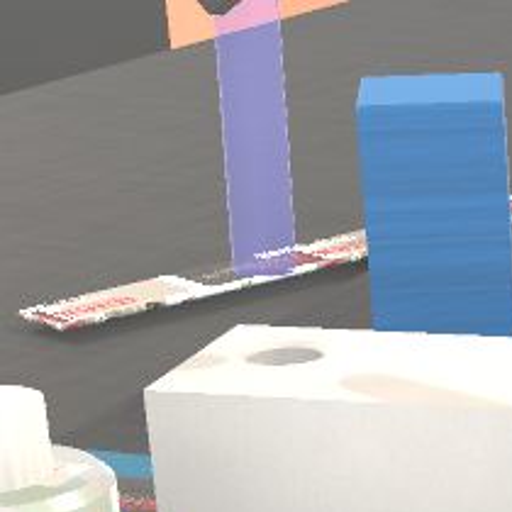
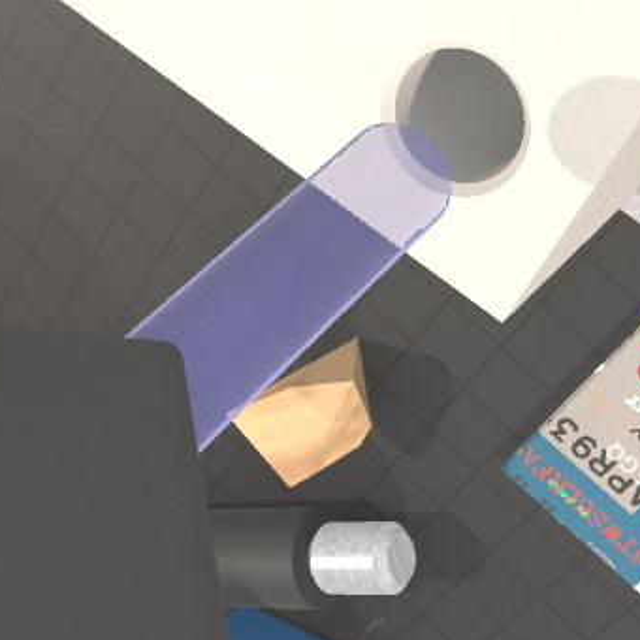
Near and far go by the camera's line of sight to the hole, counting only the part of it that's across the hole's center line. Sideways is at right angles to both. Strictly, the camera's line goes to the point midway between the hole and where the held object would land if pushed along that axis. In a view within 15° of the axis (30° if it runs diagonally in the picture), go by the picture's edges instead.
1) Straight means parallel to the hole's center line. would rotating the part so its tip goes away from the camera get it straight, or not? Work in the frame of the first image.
yes
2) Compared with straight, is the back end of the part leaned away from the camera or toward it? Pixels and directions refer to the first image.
Away from the camera
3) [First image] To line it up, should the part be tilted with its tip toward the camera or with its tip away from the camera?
Tilt it 6° with its tip away from the camera.
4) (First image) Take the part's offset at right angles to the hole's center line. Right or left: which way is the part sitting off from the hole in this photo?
left
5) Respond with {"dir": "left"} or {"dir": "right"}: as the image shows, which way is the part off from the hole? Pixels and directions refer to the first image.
{"dir": "left"}
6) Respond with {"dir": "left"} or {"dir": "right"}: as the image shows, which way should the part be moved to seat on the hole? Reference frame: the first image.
{"dir": "right"}
